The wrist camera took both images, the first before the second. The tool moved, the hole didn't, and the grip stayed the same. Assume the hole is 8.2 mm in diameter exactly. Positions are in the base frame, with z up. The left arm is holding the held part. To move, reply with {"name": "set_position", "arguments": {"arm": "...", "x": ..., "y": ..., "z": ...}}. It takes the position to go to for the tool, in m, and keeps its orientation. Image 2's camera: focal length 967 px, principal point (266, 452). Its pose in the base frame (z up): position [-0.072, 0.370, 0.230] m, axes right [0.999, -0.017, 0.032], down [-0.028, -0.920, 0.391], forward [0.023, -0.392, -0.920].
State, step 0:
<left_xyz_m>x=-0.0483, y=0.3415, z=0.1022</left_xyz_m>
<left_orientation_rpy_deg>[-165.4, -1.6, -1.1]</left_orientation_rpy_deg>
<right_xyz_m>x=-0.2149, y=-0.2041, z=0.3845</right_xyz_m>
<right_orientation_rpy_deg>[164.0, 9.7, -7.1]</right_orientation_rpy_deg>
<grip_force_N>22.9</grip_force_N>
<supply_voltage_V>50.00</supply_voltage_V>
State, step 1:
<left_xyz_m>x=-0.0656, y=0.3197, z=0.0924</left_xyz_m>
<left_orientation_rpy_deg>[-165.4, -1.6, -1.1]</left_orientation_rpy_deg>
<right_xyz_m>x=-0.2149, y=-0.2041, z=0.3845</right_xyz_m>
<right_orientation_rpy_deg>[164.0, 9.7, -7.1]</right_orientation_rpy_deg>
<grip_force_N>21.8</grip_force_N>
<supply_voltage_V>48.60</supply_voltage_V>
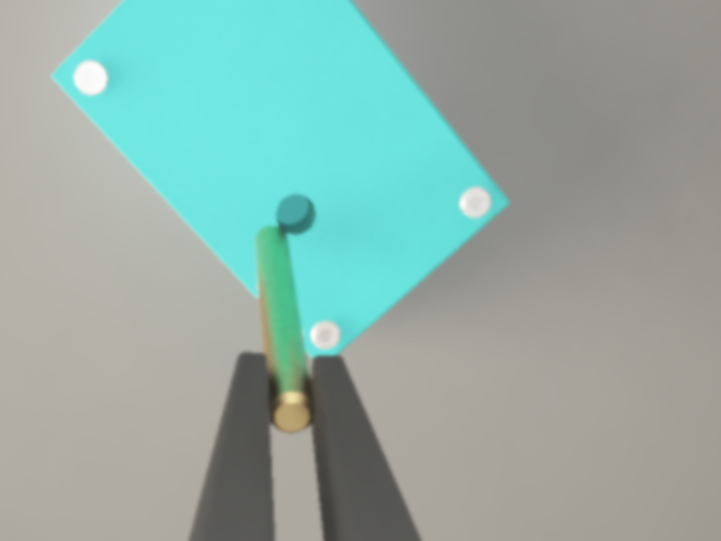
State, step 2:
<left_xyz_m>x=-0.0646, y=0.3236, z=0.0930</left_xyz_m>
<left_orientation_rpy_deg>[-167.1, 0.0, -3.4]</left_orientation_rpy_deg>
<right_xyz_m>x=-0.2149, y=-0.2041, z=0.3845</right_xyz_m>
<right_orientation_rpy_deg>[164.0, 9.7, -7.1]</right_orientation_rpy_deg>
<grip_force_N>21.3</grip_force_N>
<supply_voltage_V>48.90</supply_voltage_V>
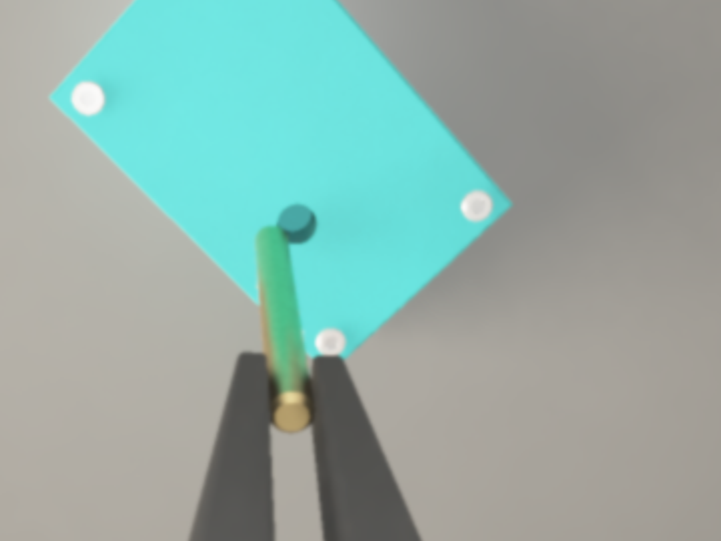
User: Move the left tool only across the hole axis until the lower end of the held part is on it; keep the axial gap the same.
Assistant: {"name": "set_position", "arguments": {"arm": "left", "x": -0.0592, "y": 0.3255, "z": 0.0930}}

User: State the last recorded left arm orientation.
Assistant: [-167.1, 0.0, -3.4]
